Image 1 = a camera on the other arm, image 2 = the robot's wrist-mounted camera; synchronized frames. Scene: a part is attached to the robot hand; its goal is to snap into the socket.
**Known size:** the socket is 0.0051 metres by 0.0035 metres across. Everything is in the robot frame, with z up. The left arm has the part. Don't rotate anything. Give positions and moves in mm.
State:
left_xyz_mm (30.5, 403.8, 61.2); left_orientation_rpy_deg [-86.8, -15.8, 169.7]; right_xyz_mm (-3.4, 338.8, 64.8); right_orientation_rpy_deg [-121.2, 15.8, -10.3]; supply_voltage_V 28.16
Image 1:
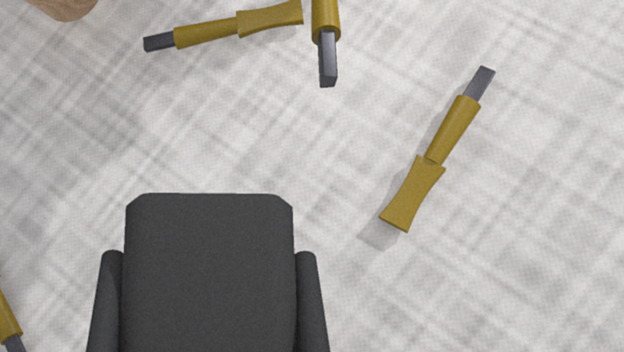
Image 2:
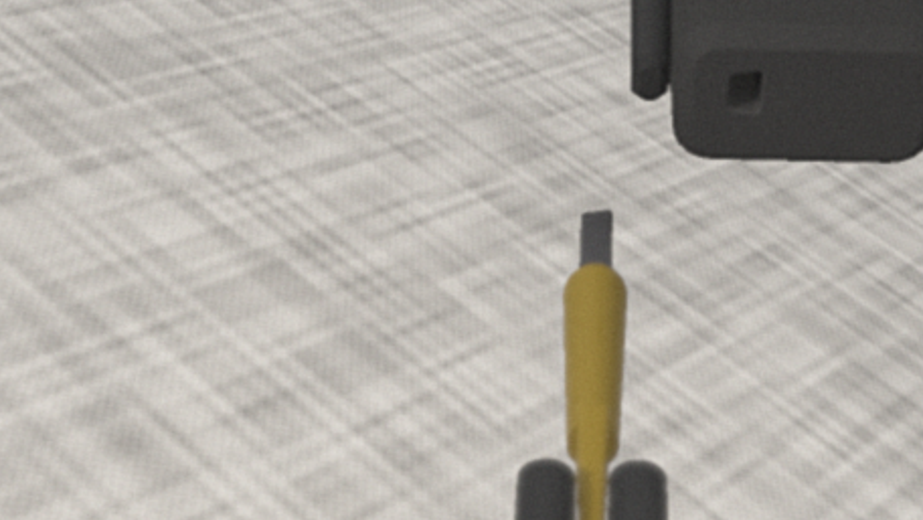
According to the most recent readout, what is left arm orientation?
[-86.8, -15.8, 169.7]
